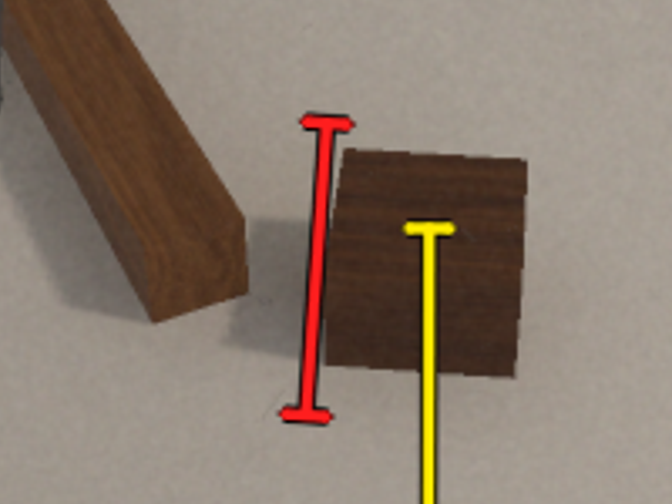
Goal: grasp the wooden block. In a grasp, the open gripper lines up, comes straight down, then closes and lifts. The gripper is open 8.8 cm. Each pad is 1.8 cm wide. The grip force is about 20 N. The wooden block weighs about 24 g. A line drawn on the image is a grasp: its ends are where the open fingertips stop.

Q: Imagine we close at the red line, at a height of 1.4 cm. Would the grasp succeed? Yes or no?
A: Yes
